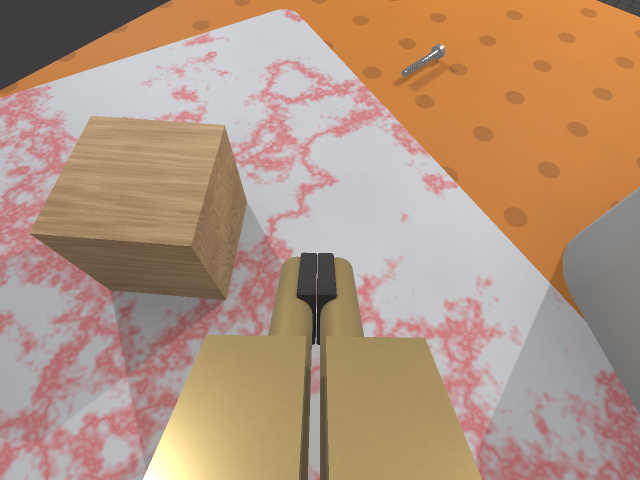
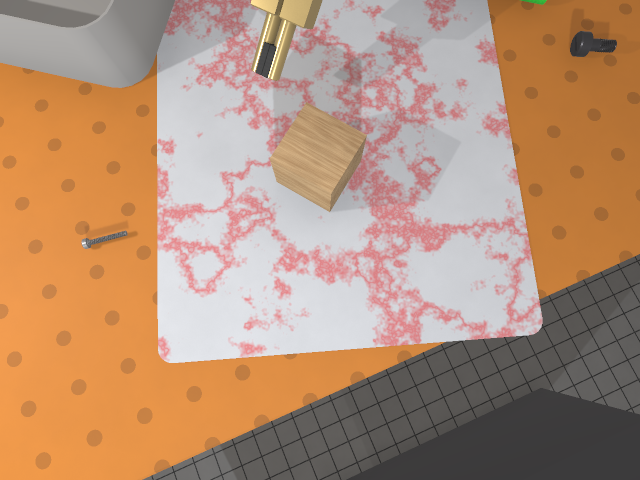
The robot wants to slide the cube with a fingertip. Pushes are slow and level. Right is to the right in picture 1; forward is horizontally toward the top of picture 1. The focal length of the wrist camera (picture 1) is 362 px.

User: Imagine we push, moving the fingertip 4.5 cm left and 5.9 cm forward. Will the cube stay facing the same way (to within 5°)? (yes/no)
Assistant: no

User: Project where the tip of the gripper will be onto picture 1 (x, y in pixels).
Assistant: (210, 146)

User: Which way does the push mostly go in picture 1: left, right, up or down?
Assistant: up
